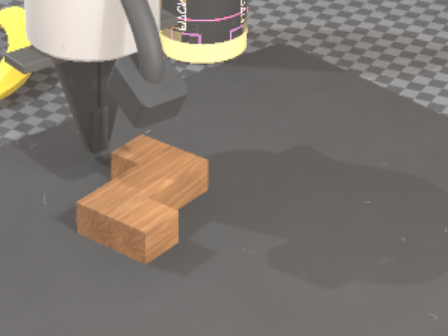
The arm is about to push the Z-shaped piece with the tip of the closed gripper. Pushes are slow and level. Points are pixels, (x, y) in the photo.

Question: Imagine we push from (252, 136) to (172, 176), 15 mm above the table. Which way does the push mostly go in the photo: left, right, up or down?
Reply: left

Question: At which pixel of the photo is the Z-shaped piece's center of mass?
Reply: (143, 196)

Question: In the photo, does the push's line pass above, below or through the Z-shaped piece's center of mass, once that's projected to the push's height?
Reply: Through it

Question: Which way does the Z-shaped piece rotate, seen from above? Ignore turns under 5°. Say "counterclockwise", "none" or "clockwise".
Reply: none
